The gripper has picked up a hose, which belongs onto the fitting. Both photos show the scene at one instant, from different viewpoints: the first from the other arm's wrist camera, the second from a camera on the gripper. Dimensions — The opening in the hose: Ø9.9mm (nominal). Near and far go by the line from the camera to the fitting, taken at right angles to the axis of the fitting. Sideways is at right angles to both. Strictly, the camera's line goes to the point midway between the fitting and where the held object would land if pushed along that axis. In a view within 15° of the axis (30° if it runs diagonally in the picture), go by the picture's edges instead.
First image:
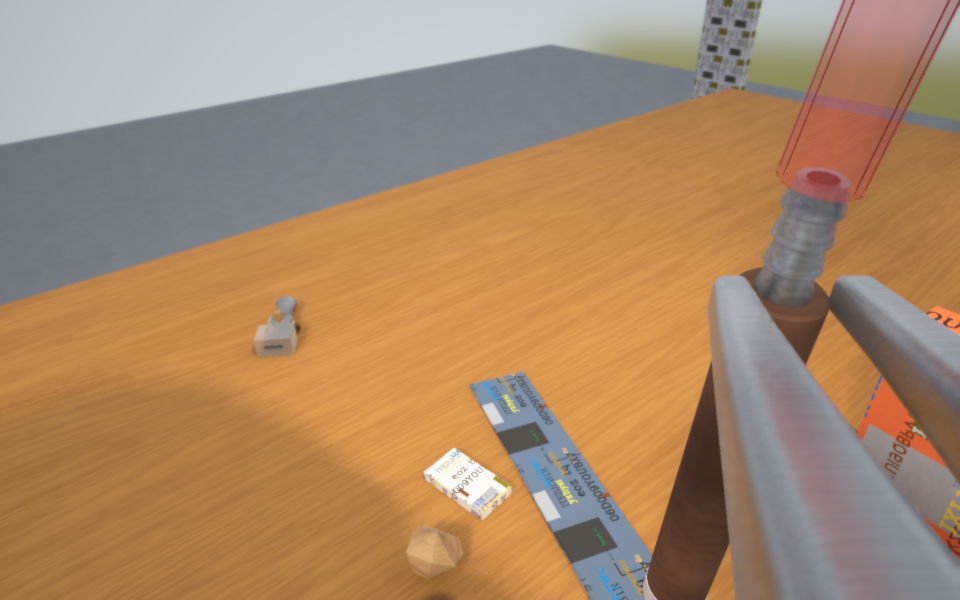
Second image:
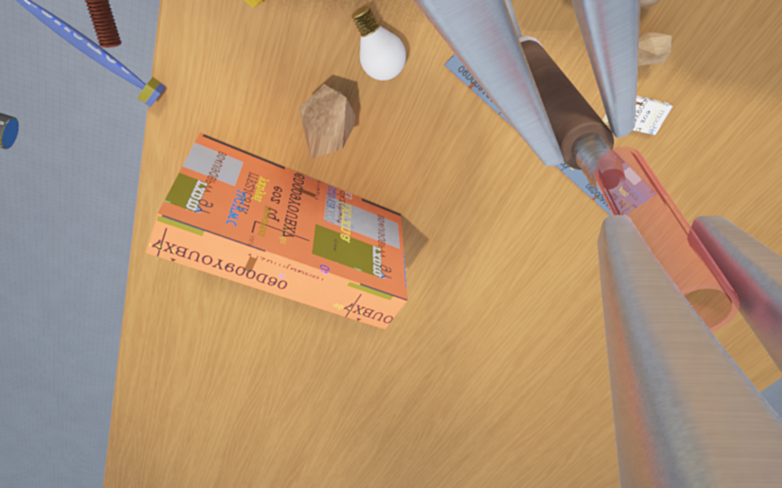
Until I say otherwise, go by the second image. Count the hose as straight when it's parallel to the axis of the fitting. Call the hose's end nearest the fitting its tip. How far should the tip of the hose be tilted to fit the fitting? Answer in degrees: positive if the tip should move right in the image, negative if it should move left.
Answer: -3°
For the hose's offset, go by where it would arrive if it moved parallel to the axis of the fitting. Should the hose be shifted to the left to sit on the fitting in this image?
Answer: Yes
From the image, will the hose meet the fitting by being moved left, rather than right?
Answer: Yes
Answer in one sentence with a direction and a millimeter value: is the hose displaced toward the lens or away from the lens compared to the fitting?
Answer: It is displaced 3 mm toward the lens.
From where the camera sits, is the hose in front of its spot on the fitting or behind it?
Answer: in front
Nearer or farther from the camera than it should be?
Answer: nearer
